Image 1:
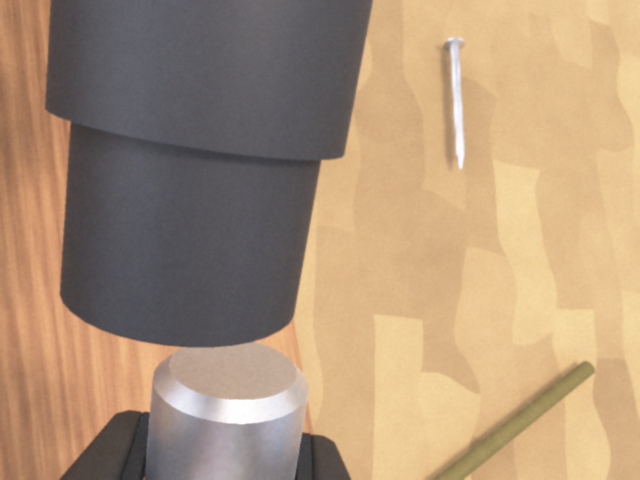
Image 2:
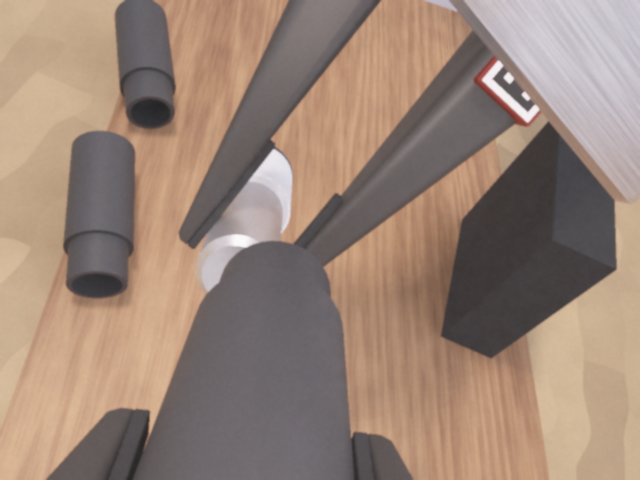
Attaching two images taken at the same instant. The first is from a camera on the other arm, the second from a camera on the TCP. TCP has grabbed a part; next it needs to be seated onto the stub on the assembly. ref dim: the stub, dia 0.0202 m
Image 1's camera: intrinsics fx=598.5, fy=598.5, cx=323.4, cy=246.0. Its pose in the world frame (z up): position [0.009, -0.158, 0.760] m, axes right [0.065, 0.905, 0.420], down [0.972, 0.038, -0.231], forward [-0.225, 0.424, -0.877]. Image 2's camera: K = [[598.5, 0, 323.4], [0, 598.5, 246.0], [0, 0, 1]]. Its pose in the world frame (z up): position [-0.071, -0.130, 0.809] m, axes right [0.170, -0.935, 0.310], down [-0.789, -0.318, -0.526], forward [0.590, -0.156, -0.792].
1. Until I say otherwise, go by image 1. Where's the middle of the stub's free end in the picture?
[234, 366]
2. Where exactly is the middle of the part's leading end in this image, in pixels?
[182, 297]
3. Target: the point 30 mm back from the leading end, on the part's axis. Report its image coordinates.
[217, 10]
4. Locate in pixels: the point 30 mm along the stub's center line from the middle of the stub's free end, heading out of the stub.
[262, 134]
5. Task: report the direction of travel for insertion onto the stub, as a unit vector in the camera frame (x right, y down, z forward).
[-0.15, 0.95, 0.27]
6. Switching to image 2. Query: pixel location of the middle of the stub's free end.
[235, 276]
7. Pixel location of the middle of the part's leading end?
[275, 291]
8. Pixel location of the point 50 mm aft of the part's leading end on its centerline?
[252, 449]
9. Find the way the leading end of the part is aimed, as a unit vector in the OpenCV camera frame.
[-0.01, -0.39, 0.92]
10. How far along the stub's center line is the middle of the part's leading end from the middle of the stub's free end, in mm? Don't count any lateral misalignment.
12.1 mm
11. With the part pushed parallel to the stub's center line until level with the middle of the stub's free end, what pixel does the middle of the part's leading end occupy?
[277, 267]
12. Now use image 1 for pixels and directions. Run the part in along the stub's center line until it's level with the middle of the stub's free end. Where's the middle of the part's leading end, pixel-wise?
[173, 393]
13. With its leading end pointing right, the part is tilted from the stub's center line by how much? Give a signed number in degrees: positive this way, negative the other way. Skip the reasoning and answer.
-1
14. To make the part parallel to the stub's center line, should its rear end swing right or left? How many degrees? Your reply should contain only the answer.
Left, 1°
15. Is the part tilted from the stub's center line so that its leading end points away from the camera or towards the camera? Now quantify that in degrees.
0°
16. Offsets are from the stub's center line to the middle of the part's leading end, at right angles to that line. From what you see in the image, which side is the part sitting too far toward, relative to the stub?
The left
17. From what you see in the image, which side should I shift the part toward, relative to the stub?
The right
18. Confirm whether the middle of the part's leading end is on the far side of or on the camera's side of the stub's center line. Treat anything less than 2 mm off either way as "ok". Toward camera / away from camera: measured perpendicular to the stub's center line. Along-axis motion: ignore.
Camera's side
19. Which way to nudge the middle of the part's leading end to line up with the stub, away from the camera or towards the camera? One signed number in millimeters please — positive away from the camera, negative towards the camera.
7.7
